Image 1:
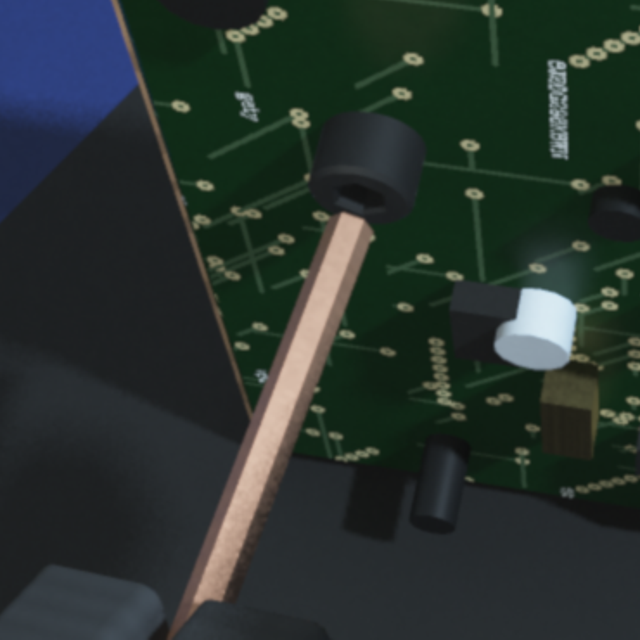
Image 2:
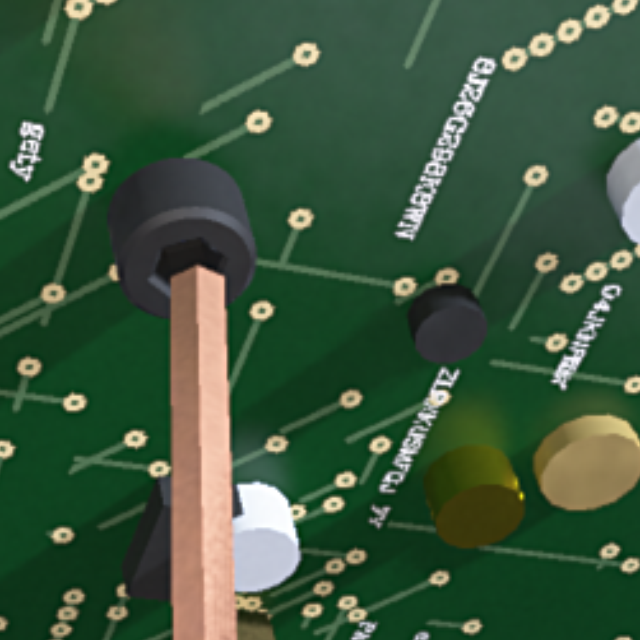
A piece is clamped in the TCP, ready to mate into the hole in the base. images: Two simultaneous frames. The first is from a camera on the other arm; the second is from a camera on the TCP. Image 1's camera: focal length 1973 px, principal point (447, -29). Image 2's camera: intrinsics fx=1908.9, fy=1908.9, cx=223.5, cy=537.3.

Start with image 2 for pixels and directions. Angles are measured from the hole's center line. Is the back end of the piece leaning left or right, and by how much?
Left, 8°
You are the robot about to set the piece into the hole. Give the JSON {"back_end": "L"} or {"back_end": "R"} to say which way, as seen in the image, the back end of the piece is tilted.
{"back_end": "L"}
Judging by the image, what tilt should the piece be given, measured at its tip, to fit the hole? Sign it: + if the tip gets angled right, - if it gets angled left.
-8°
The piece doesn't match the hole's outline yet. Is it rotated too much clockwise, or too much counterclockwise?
It's rotated too much counterclockwise.
